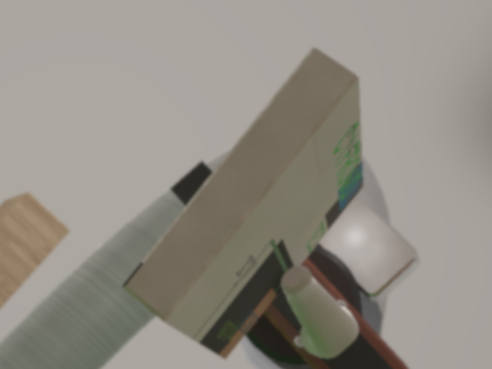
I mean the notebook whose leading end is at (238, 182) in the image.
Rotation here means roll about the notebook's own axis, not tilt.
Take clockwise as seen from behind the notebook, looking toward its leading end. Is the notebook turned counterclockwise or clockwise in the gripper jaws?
clockwise

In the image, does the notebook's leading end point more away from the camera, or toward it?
toward
